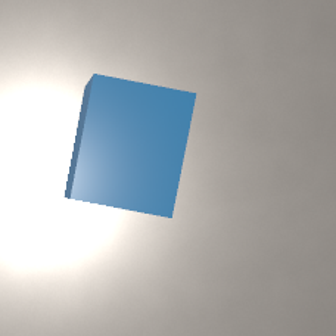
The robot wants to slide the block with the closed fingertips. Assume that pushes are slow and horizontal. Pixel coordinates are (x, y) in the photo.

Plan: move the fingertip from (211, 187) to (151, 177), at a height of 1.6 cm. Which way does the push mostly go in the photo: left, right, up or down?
left

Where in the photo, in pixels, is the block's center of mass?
(125, 148)

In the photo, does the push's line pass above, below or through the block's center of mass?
Below it

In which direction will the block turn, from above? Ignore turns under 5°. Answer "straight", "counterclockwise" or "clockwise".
clockwise
